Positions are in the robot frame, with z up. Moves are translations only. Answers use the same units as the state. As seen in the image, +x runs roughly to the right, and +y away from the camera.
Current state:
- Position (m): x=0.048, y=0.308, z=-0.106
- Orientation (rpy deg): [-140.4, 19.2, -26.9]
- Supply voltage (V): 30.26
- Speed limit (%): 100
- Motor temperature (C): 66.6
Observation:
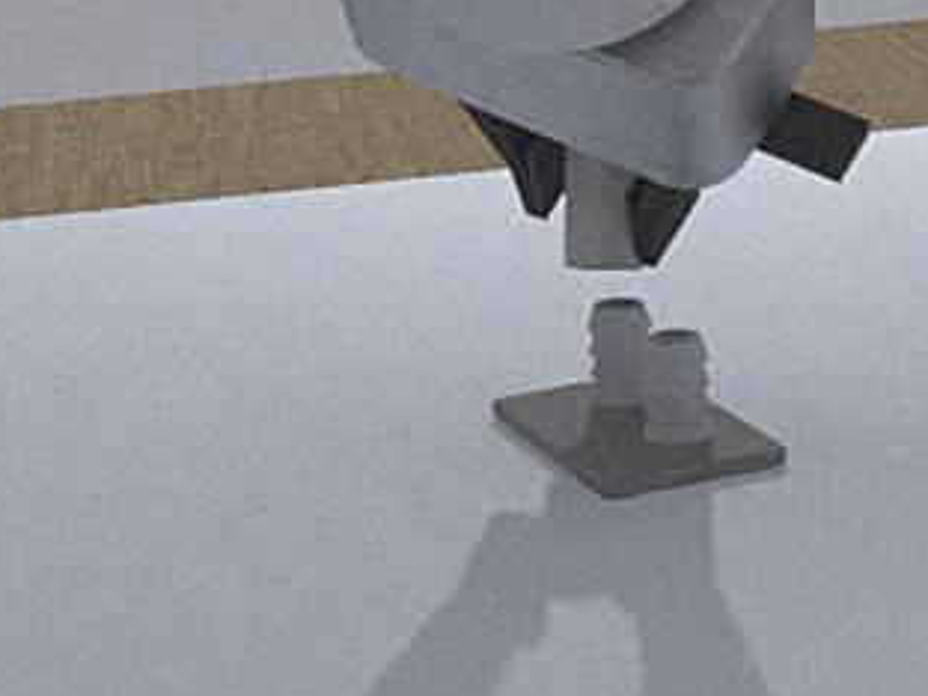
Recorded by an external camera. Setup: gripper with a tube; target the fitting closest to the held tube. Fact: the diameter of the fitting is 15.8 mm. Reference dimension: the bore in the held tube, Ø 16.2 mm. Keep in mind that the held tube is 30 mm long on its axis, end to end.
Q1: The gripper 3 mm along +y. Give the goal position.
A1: x=0.048, y=0.311, z=-0.106
